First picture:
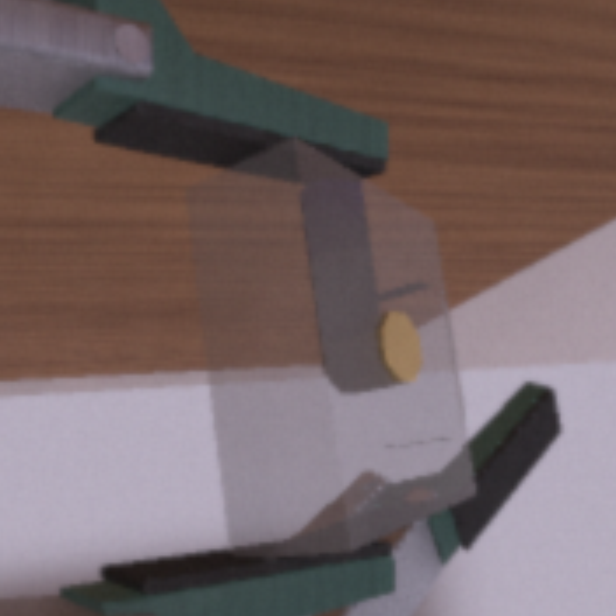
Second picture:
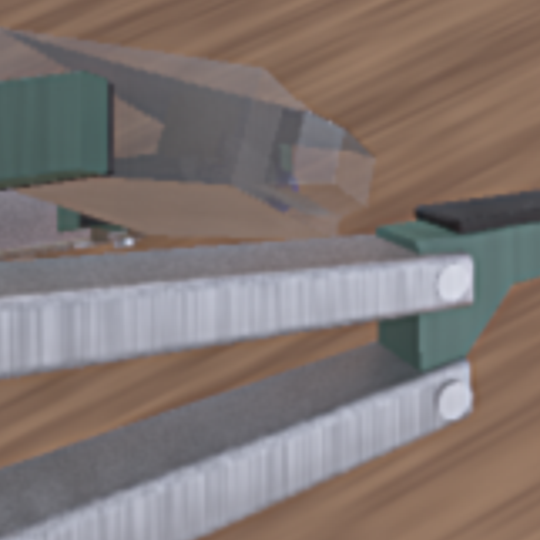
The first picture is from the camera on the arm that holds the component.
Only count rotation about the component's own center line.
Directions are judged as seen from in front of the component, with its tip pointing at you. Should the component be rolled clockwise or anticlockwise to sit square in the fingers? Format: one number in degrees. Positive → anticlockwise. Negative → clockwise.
9.0

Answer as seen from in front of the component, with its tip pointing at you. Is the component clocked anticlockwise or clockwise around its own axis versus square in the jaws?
Clockwise

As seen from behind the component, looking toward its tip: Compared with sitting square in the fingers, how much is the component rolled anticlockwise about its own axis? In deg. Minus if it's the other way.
9.0

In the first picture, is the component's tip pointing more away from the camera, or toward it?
Away

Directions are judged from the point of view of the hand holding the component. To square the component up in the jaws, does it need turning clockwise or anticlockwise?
Clockwise
